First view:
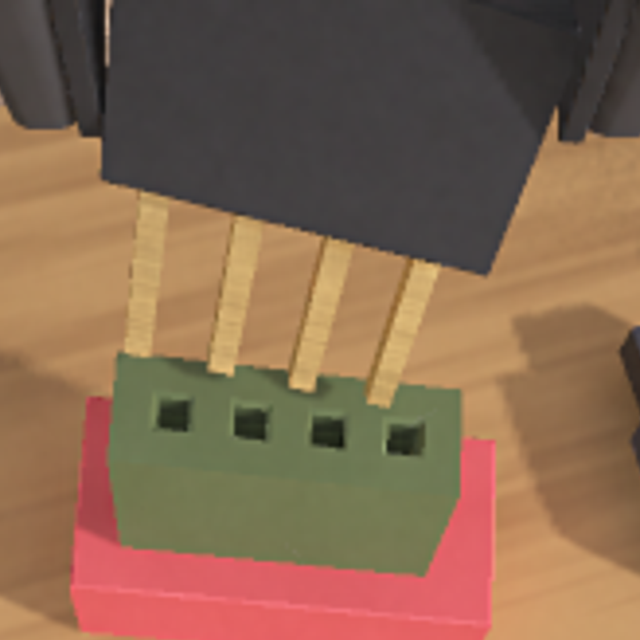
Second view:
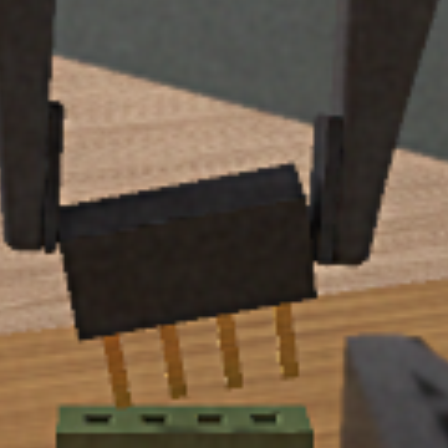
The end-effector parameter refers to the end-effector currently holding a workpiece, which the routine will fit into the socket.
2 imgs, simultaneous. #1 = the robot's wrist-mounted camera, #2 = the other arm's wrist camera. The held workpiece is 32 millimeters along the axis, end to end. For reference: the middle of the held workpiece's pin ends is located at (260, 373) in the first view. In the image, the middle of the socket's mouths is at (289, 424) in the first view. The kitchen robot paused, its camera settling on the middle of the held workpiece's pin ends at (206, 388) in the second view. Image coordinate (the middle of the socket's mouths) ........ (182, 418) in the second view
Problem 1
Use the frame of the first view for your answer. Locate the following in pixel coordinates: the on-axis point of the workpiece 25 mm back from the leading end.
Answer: (333, 57)
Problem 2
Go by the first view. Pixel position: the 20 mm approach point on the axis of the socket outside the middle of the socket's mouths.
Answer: (310, 261)
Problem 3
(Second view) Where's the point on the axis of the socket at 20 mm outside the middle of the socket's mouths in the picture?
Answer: (183, 285)
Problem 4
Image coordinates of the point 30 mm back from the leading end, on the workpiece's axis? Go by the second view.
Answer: (178, 212)
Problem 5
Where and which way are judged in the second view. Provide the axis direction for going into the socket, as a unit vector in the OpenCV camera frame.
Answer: [0.03, 0.95, 0.30]
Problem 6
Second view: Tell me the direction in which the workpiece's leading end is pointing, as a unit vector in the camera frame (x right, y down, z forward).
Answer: [0.20, 0.79, 0.58]
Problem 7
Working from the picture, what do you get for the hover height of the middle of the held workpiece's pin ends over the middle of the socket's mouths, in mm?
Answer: 5.0 mm
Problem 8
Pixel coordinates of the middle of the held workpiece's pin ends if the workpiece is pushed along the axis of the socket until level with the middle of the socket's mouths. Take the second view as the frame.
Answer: (205, 421)
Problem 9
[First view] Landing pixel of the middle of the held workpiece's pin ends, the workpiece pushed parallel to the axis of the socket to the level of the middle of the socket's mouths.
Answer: (258, 408)
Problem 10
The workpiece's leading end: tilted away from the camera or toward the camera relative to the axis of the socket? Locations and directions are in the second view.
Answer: away
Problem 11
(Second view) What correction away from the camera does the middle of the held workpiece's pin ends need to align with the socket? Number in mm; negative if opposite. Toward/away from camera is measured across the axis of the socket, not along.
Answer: 1.2
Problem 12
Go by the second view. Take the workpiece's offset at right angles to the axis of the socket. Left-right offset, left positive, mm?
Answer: -3.4 mm
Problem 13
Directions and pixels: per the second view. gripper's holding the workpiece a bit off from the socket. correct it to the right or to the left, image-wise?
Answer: to the left
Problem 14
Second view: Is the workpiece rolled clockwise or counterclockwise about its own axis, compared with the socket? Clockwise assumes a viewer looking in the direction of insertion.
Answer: counterclockwise
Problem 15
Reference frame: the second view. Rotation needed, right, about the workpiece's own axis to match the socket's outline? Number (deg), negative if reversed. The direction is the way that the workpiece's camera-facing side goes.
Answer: -3.5
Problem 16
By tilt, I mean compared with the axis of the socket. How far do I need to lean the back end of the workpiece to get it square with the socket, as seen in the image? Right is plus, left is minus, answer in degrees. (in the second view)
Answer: 7.6°
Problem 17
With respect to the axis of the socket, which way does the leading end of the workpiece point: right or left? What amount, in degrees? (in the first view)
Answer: left, 7.8°
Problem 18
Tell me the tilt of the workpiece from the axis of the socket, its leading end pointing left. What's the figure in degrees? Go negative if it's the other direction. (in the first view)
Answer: 7.8
